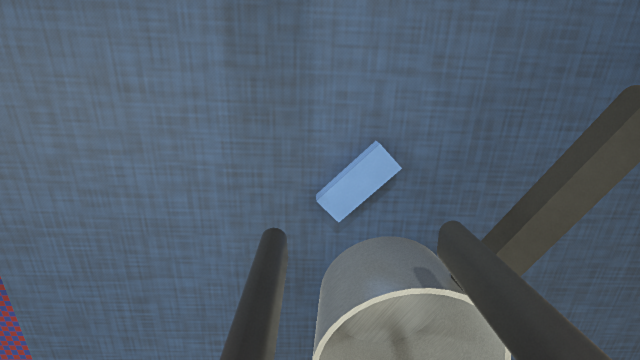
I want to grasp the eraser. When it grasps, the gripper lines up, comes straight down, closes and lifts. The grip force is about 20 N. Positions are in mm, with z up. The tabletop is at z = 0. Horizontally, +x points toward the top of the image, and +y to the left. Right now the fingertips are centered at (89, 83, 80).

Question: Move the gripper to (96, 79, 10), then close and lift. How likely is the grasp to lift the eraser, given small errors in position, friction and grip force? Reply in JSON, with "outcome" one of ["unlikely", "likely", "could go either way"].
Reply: {"outcome": "could go either way"}

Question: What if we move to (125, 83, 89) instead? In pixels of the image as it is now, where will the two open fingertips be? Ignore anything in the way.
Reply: (282, 178) and (459, 171)

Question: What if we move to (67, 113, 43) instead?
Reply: (244, 246) and (357, 242)

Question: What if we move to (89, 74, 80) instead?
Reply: (307, 247) and (456, 241)

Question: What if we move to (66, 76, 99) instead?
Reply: (301, 322) and (465, 315)

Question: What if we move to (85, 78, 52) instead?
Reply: (300, 226) and (423, 221)

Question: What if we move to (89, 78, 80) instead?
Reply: (297, 247) and (447, 241)
